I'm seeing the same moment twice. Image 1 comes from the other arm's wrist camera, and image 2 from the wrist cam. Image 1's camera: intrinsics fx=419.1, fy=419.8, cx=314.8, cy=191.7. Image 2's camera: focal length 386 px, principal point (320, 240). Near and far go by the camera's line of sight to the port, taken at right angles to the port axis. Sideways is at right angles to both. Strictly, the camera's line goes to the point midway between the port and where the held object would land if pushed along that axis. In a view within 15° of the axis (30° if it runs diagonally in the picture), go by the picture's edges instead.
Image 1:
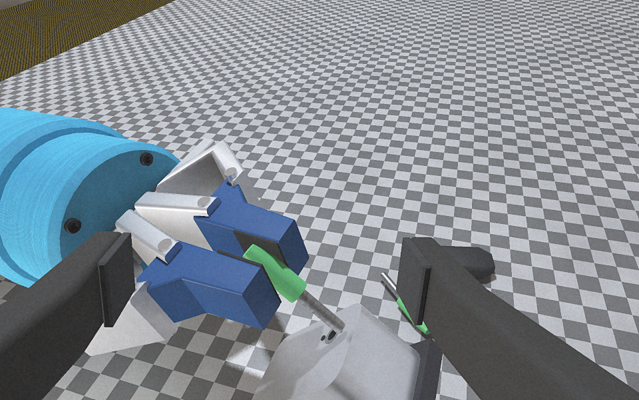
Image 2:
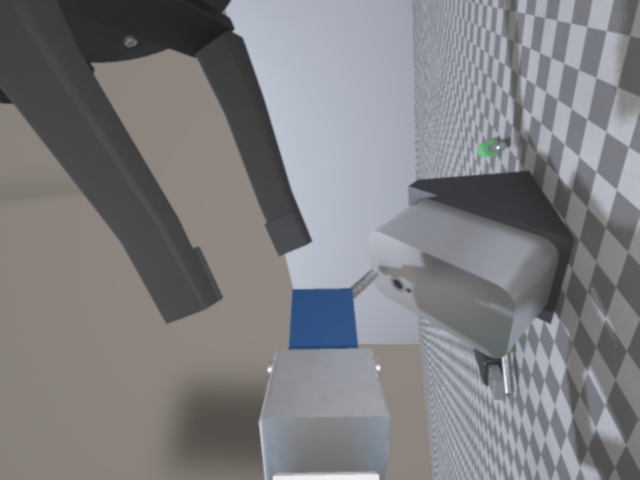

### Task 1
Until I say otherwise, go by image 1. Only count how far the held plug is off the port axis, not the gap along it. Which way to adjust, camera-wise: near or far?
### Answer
Far.
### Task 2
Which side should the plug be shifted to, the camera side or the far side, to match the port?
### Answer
The far side, 8.5 mm.
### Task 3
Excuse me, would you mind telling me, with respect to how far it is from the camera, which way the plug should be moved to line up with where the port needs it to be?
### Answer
Farther from the camera
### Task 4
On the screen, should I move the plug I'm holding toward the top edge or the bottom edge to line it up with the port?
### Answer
bottom
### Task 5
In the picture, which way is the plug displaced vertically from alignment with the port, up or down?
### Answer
Up
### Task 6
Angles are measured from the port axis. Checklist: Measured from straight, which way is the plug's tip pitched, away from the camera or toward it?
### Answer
The tip is pitched 2° toward the camera.
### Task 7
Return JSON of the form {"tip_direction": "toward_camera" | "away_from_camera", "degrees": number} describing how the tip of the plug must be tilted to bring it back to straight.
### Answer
{"tip_direction": "away_from_camera", "degrees": 2}
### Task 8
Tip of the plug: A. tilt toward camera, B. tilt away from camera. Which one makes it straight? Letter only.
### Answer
B
